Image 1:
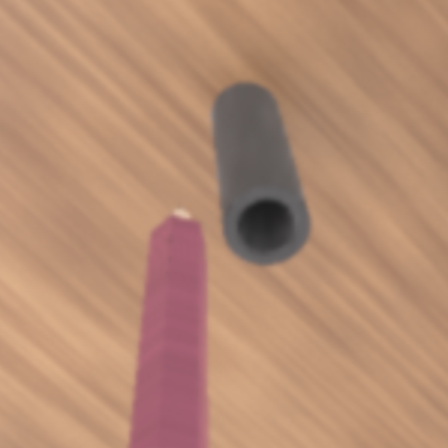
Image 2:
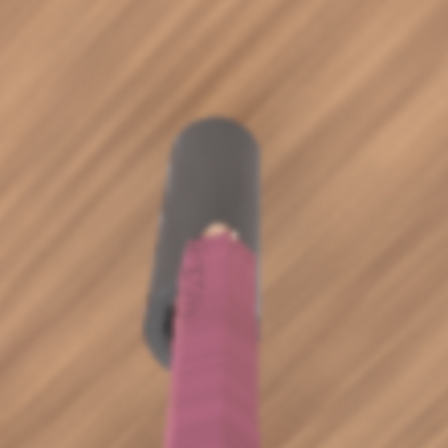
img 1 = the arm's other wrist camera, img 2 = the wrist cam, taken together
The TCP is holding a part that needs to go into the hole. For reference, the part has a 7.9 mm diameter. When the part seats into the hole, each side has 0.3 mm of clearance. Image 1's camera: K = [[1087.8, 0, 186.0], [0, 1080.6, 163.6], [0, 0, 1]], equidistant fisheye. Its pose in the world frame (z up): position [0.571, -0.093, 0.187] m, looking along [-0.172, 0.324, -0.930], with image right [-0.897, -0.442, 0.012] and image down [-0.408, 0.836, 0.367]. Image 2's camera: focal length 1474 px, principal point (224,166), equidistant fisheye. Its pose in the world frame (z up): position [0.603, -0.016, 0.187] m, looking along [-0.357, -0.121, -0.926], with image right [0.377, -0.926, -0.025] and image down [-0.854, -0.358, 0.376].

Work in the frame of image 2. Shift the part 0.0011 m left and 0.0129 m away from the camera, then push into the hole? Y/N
Yes. It's already straight, so go ahead.
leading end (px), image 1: (179,210)
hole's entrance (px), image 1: (267,227)
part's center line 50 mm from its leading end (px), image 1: (171,401)
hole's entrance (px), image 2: (201,331)
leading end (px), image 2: (219,226)
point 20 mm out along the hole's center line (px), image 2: (193,429)
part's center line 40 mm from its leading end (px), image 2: (212,418)
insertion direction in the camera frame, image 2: [0.02, -0.38, 0.93]
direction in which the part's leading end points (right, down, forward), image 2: [0.01, -0.35, 0.94]
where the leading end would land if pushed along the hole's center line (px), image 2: (219,225)
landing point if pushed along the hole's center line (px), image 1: (179,209)

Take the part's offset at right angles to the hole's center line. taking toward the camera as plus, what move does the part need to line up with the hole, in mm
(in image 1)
-4.2 mm

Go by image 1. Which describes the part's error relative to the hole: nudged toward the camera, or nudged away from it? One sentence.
It's nudged toward the camera.
